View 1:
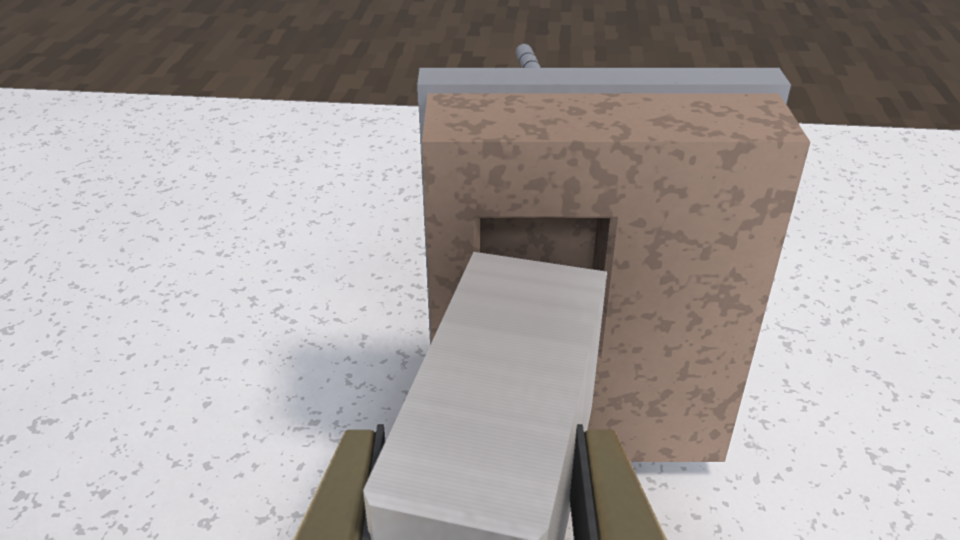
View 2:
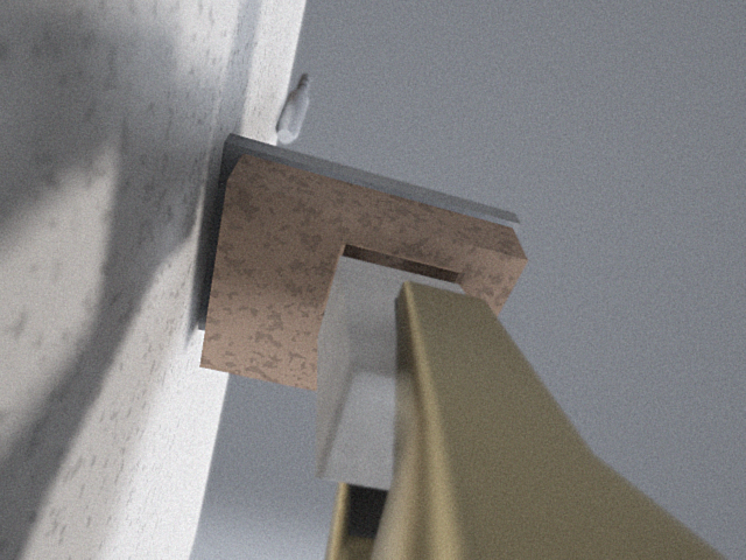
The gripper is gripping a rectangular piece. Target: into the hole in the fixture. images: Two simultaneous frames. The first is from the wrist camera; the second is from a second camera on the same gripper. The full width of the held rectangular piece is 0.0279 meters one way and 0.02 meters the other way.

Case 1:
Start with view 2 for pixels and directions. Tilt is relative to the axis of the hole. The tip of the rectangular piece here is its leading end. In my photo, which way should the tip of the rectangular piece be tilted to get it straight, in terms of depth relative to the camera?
Toward the camera

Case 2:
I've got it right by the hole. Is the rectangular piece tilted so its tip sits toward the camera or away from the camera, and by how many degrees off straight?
Tip away from the camera, 13°

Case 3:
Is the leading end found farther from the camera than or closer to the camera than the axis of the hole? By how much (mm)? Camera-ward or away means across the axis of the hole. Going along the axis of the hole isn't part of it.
2 mm closer

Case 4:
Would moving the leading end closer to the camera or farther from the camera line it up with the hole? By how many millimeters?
2 mm farther

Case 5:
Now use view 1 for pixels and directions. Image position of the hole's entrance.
(541, 292)

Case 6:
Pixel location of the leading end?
(536, 330)

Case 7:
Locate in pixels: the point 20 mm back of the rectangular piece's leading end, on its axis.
(508, 419)

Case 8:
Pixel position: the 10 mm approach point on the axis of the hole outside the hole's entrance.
(545, 333)

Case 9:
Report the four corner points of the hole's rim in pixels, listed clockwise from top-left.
(479, 221), (611, 221), (595, 355), (479, 355)

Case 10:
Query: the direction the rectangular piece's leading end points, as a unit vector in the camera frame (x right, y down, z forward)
[0.25, -0.57, 0.78]

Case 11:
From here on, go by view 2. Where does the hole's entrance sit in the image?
(390, 294)

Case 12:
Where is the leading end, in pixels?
(387, 308)

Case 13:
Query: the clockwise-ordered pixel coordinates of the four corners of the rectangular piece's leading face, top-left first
(343, 259), (452, 285), (428, 354), (323, 331)

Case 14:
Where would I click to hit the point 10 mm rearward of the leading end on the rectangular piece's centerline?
(393, 327)

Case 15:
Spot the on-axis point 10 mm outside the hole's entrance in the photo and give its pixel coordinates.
(391, 320)

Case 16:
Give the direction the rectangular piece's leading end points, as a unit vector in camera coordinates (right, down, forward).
[-0.09, -0.35, 0.93]

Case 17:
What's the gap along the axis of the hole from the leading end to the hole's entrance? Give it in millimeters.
8 mm

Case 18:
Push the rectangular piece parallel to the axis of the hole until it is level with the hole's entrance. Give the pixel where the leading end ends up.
(386, 289)

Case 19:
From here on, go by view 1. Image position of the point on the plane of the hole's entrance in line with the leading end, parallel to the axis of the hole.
(534, 299)

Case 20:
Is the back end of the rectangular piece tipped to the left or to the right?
left

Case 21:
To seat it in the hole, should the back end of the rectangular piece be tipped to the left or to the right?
right
